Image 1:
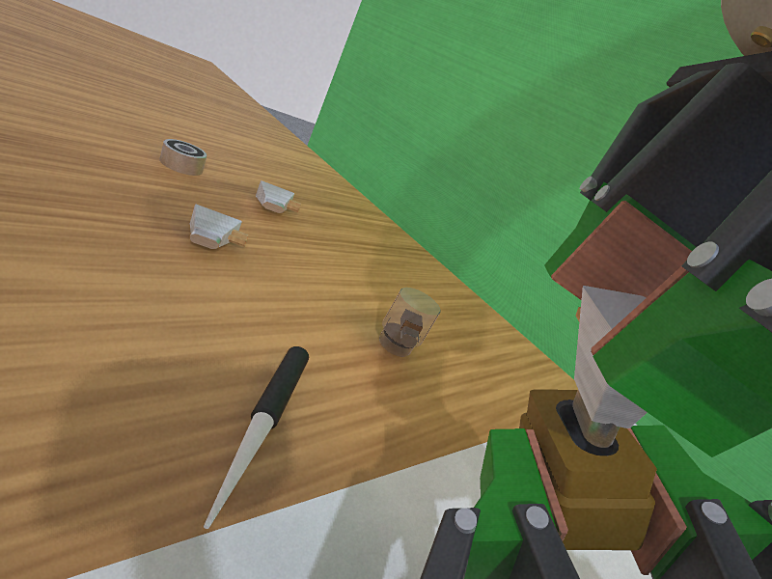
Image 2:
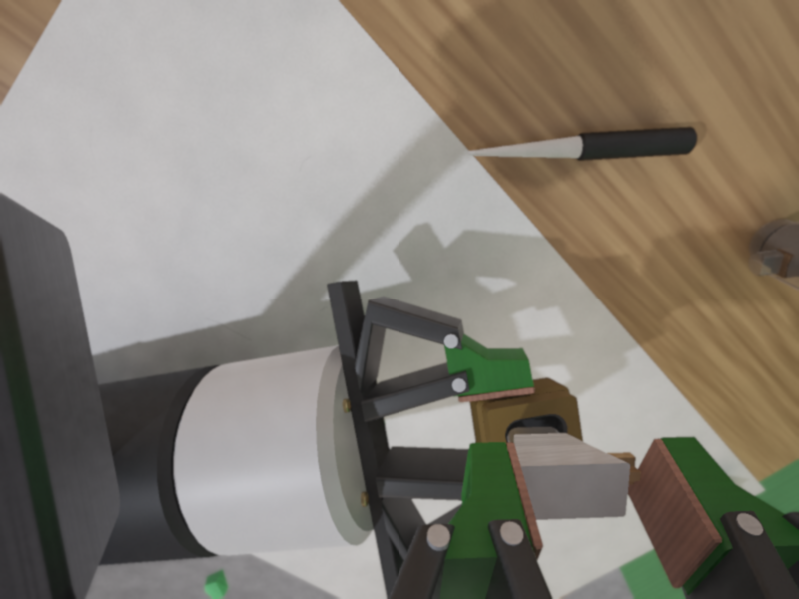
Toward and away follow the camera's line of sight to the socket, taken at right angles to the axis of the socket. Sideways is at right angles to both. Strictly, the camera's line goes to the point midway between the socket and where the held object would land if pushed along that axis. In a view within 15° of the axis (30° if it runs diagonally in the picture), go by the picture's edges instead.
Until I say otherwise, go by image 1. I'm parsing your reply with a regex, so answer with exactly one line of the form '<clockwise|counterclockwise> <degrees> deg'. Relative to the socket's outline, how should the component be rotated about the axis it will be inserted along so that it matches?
counterclockwise 8 deg
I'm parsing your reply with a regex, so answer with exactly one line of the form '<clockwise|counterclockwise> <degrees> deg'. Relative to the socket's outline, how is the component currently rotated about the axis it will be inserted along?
clockwise 8 deg
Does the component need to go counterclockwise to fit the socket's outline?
Yes
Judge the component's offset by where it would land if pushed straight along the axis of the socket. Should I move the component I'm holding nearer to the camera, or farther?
I should move it farther.
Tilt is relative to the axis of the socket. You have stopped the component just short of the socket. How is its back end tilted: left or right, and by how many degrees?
Right, 8°
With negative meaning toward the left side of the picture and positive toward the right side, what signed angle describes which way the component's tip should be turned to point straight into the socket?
+8°
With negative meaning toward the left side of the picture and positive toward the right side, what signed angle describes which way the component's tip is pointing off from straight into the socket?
-8°
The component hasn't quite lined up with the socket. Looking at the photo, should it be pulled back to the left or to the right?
It should be pulled back to the left.
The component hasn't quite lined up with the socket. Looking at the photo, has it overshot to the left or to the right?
It has overshot to the right.
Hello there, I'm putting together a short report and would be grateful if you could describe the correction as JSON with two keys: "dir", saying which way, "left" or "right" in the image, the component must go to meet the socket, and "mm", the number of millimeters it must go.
{"dir": "left", "mm": 1.1}
